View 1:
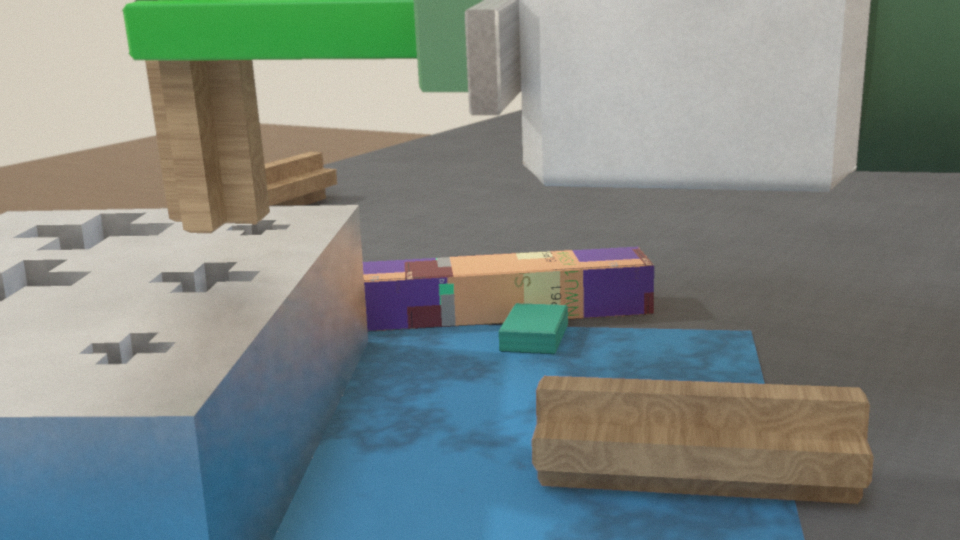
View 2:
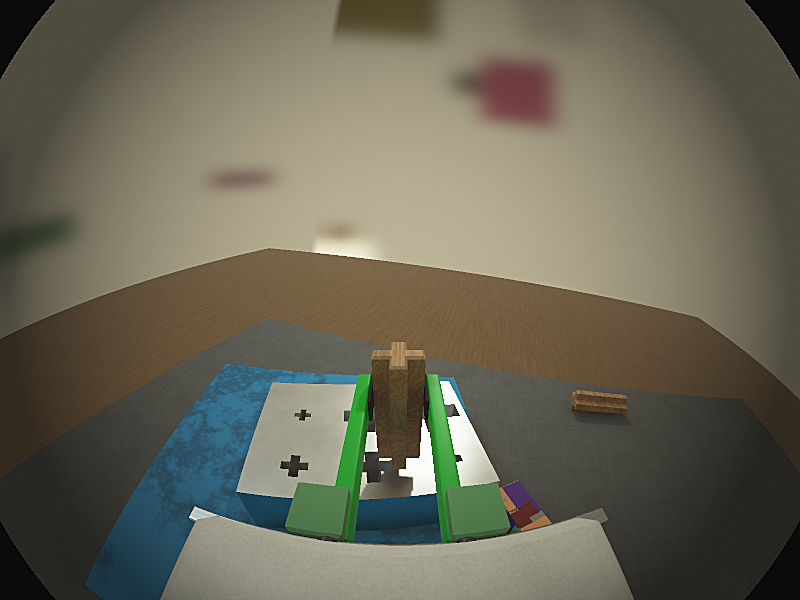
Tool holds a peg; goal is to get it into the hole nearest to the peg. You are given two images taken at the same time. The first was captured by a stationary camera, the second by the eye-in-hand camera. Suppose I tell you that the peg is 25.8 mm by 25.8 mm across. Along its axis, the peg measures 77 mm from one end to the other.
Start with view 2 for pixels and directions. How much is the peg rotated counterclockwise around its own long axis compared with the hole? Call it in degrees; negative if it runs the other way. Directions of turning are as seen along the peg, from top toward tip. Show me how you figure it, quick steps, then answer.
Across its tip, its midline runs from (380, 454) to (417, 454)
Matched to the hole, that would run from (380, 456) to (416, 452)
So it's rolled about 9° clockwise
Final answer: -9
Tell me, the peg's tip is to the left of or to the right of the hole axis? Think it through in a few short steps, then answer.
Tip at (398, 454), hole at (372, 466)
Gap along the axis ≈ 11.2 mm
Pushed straight in, it lands at (397, 465)
Its miss has a component of 24.7 px right
Scale that way ≈ 1.53 px/mm
Offset = 24.7 / 1.53 = 16.1 mm
Final answer: Right
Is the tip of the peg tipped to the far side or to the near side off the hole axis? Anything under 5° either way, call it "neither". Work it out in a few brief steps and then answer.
Tip at (398, 454)
50 mm back along its center line: (398, 395)
If it were straight, that would be at (404, 395)
The difference has a component of 0.5 px to the near side
At about 1.14 px/mm, that's 0.5 / 1.14 = 0.4 mm
Its top leans asin(0.4 / 50) = 0° that way
Final answer: neither
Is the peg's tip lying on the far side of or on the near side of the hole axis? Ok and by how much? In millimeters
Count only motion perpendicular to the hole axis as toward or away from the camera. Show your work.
View 2: tip at (398, 454), hole at (372, 466)
View 1: tip at (220, 219), hole at (205, 276)
Let g be the gap along the axis, d the offset away from view 2's camera, and s the offset to the right in view 2
s ≈ 16.2 mm
In view 2 it looks 7.9 mm out along the axis: 0.61 g + 0.79 d - 0.05 s = 7.9
In view 1 it looks 15.0 mm out along the axis: 0.96 g + 0.13 d + 0.24 s = 15.0
Solving: g = 11.3 mm, d = 2.3 mm
Final answer: Far side, 2.3 mm
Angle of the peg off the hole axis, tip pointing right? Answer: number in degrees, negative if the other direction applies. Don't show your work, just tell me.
4
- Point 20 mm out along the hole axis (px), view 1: (196, 201)
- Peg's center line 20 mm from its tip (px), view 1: (210, 147)
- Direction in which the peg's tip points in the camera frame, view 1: [0.04, 0.94, 0.35]
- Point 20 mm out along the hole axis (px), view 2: (373, 447)
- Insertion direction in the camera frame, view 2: [-0.07, 0.94, 0.32]
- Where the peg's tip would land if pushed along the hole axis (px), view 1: (224, 259)
